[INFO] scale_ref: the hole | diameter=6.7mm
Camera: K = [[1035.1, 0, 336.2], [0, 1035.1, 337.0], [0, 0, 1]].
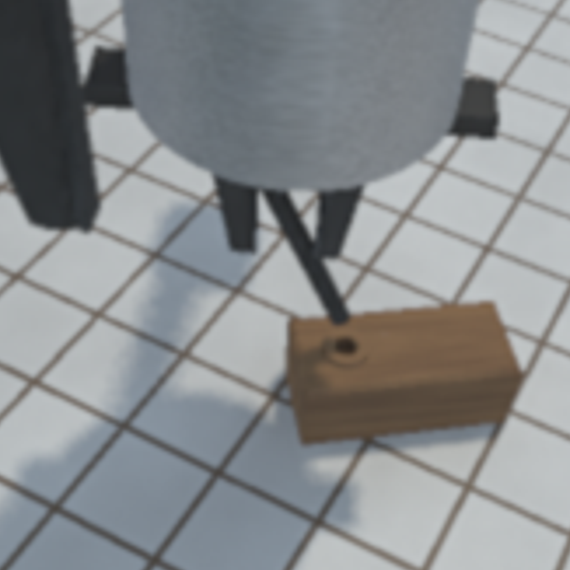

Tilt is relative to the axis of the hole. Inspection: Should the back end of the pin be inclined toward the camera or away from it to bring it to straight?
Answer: The back end should be inclined 8.2° away from the camera.

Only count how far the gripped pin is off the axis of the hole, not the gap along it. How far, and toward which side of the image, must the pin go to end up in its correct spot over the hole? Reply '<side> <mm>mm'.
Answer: right 3mm

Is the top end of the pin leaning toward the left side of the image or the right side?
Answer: Left side

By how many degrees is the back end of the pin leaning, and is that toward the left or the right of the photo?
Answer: 21.6°, toward the left.

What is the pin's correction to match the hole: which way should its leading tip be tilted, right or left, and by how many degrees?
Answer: Left, 21.6 degrees
